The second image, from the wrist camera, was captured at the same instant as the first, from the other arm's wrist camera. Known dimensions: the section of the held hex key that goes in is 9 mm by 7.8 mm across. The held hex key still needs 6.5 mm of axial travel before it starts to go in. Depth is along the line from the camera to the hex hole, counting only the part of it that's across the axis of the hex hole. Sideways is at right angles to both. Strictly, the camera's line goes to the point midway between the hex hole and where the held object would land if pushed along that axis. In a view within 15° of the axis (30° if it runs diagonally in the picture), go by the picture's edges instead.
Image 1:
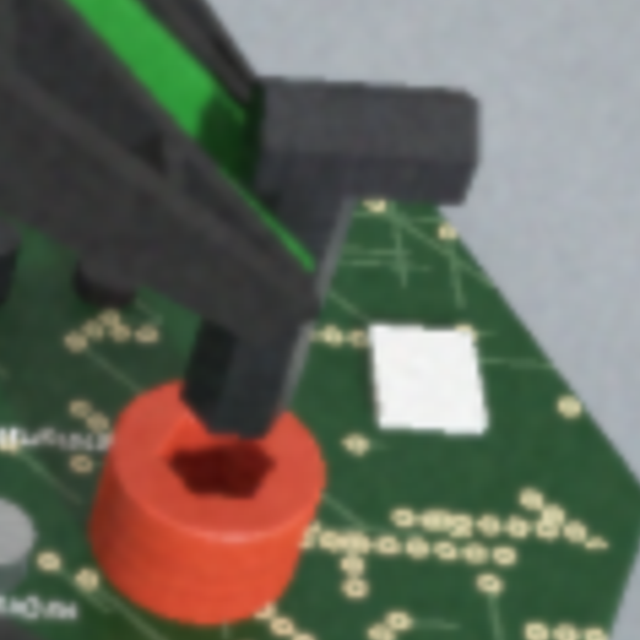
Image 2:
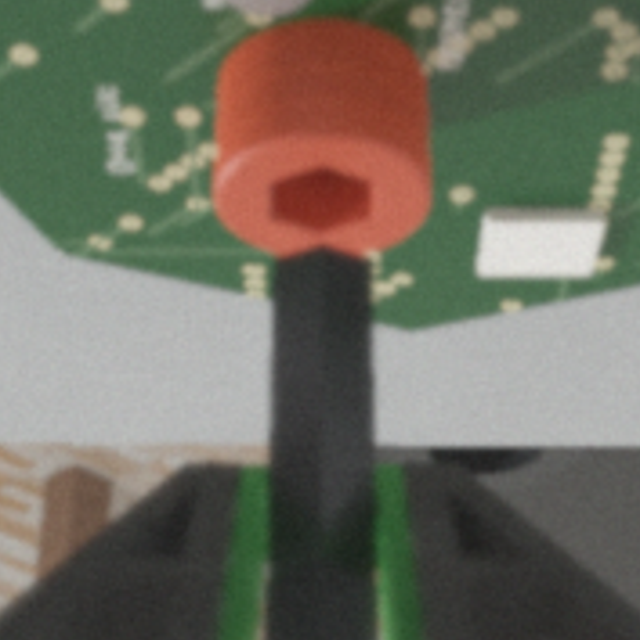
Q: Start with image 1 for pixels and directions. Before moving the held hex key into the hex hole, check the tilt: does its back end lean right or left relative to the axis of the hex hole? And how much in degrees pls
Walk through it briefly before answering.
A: Tip at [232, 405]
30 mm back along its center line: [312, 144]
If it were straight, that would be at [313, 144]
The difference has a component of 0.9 px left
At about 14.05 px/mm, that's 0.9 / 14.05 = 0.1 mm
Its back end leans asin(0.1 / 30) = 0° that way
Final answer: 0°
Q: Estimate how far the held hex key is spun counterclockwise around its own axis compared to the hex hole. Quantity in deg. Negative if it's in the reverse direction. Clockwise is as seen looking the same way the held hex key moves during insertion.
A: 0
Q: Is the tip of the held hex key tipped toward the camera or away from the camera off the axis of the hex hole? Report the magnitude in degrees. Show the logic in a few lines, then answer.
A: If it were straight, the held hex key would be seen about 43° from end-on
It's seen about 43° from end-on
Its back end leans 43 - 43 = 0°
Final answer: 0°
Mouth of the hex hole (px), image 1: [217, 456]
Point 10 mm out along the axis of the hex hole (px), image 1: [241, 378]
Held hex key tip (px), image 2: [322, 269]
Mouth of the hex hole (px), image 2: [322, 202]
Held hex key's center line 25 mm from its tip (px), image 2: [321, 565]
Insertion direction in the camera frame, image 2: [0.00, -0.85, 0.52]
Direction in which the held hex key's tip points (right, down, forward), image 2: [0.00, -0.85, 0.53]
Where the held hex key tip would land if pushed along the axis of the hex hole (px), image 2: [323, 202]
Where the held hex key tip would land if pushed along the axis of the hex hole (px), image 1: [216, 455]
